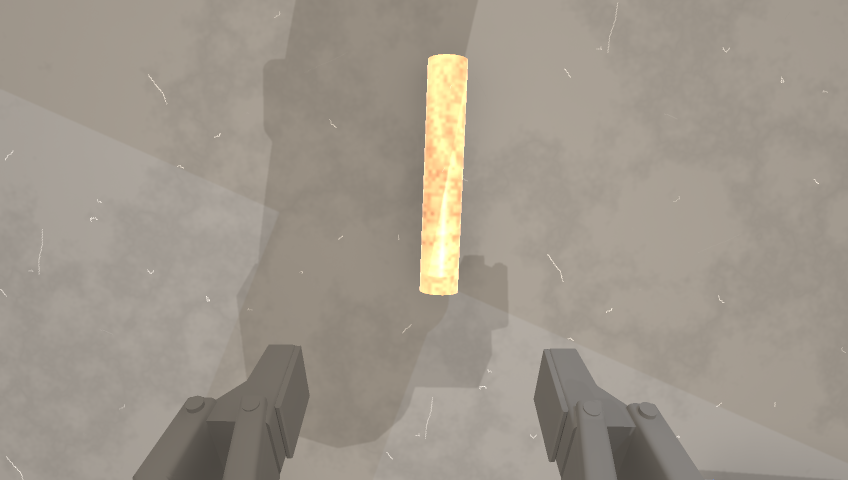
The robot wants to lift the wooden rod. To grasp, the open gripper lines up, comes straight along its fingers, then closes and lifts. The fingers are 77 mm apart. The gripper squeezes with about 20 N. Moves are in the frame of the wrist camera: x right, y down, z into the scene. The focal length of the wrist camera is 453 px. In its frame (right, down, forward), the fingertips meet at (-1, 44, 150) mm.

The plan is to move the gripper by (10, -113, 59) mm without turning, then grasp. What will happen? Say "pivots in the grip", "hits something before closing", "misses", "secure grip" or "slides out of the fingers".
misses

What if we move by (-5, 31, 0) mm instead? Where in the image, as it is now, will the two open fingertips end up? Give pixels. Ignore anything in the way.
(290, 465) and (522, 469)

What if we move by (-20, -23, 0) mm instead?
(245, 301) and (477, 304)

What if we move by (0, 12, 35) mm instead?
(328, 376) and (516, 378)

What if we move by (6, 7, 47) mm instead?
(347, 356) and (524, 358)

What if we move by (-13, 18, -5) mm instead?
(262, 431) and (502, 434)

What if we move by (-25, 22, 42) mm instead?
(272, 395) and (453, 397)

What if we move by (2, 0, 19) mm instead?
(323, 356) and (529, 359)
